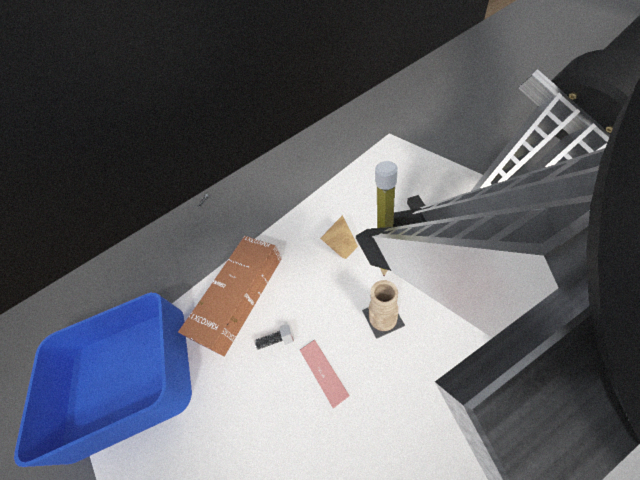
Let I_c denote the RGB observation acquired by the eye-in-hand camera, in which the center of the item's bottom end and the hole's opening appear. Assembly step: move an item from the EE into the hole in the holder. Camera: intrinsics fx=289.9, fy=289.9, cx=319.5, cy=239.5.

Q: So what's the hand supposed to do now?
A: It's lined up and straight, so slide it straight in.

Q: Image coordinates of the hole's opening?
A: (384, 292)

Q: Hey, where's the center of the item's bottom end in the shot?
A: (384, 276)

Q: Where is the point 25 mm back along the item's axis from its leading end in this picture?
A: (384, 256)

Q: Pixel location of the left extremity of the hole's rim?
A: (374, 291)

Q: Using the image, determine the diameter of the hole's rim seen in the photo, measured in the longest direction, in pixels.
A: 20

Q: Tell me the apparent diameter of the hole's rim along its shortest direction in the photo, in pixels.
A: 18

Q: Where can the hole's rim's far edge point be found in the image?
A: (384, 283)

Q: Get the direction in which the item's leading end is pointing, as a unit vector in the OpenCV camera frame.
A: [0.17, 0.57, 0.81]

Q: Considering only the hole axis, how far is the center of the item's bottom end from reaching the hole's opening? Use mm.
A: 27.8 mm

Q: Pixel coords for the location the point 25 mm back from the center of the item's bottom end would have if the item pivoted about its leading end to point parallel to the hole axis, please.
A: (384, 255)

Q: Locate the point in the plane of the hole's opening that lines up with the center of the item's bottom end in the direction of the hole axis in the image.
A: (383, 293)

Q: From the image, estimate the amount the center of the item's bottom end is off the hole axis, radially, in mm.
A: 1.7
